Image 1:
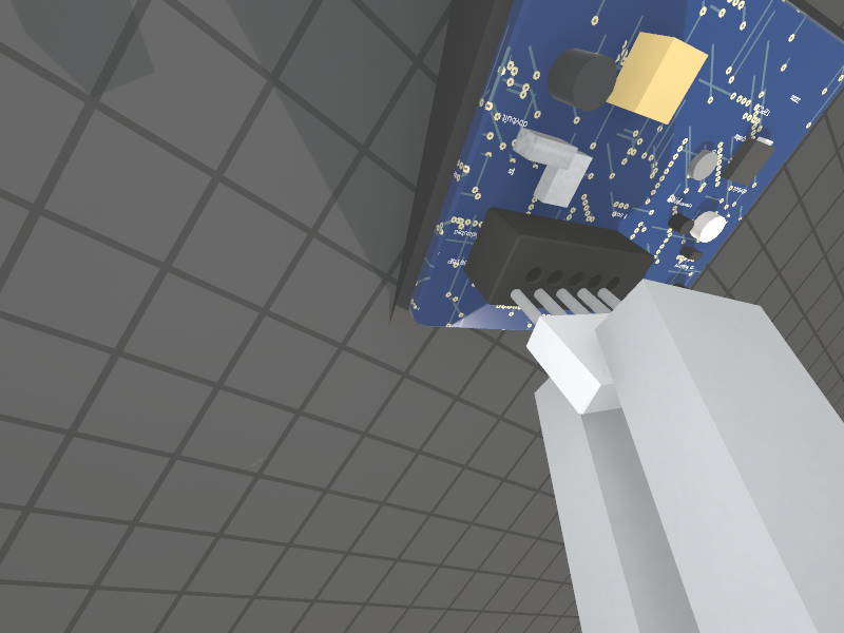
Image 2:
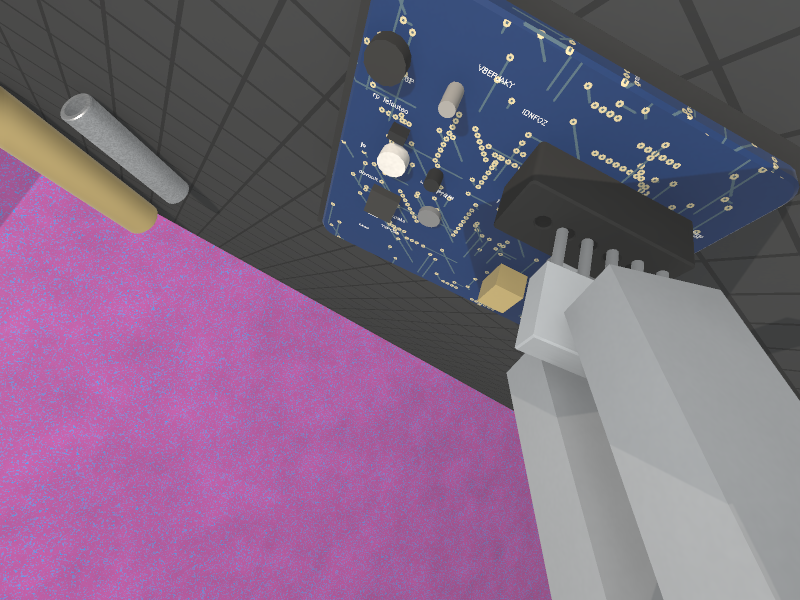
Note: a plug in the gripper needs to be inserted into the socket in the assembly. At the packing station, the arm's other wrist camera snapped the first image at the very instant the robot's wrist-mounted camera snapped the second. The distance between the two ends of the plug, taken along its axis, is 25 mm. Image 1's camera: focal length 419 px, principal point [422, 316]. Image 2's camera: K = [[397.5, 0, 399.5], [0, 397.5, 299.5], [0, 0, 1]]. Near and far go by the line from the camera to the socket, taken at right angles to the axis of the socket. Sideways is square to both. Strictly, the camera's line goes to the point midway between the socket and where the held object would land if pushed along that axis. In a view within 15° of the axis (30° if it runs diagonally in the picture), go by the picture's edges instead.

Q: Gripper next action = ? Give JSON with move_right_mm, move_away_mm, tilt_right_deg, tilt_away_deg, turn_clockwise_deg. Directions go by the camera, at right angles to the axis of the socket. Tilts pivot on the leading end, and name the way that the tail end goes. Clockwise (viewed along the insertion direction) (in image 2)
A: {"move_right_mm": -4.1, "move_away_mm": -0.2, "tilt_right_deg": 0, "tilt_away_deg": -1, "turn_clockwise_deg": 6}
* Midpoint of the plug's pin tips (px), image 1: [560, 292]
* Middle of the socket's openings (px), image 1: [576, 280]
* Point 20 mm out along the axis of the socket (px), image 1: [652, 350]
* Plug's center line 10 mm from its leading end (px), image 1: [594, 325]
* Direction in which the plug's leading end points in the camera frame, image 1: [-0.33, -0.60, 0.73]
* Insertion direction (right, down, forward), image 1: [-0.32, -0.61, 0.73]
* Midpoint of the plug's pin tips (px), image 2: [612, 252]
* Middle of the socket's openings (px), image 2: [588, 246]
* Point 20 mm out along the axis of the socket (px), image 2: [578, 335]
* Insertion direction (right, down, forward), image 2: [0.32, -0.81, 0.49]
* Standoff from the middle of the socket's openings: 1.2 mm
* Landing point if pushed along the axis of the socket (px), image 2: [613, 248]
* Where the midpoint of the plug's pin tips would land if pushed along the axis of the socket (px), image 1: [557, 289]
